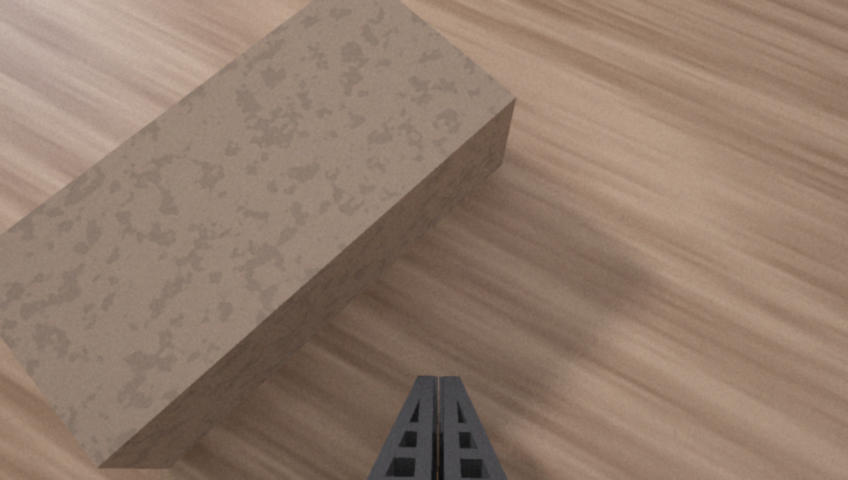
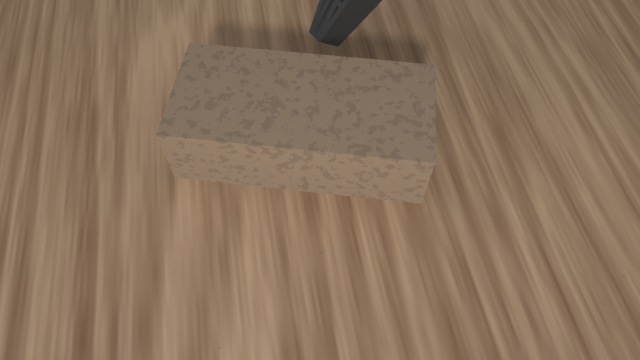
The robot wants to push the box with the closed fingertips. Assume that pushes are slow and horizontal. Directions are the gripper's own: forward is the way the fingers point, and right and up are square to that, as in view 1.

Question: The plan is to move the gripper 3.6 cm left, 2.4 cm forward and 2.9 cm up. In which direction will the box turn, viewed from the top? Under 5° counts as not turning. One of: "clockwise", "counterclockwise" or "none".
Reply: none
